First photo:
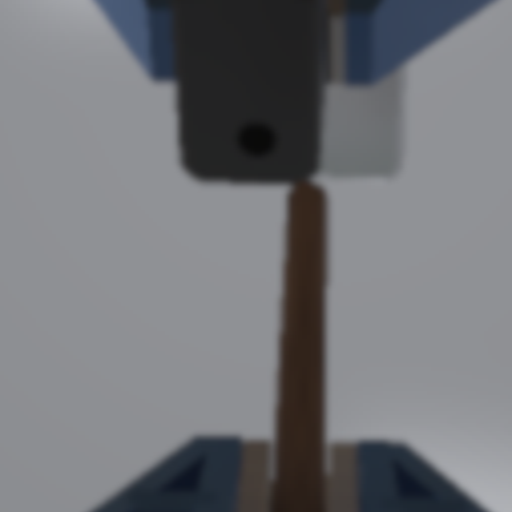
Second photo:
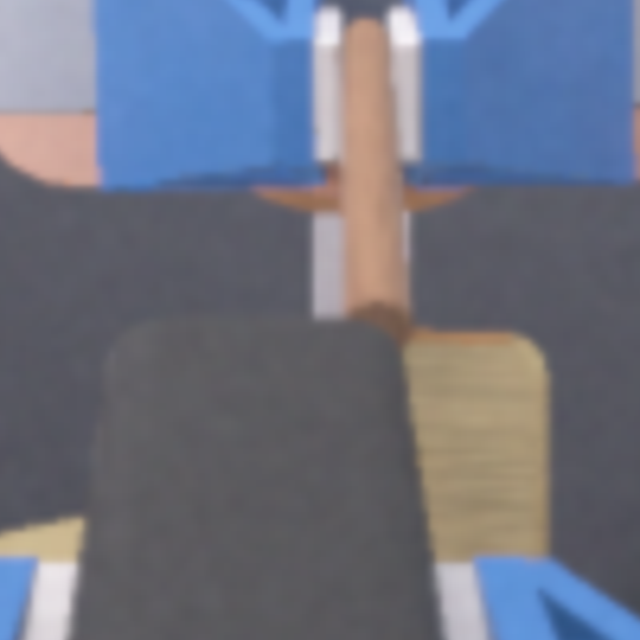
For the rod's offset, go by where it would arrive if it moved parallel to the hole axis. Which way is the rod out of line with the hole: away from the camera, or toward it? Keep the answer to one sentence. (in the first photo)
It is out of line toward the camera.
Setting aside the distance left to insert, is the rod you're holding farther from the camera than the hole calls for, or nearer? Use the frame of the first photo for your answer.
Nearer
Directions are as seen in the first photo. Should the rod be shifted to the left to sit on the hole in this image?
Yes
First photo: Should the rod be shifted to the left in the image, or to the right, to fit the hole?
It should be shifted to the left.
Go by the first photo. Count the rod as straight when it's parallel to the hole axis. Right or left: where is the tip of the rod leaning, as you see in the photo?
left
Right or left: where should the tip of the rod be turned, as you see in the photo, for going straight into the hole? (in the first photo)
right
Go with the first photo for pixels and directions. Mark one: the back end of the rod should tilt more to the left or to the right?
left
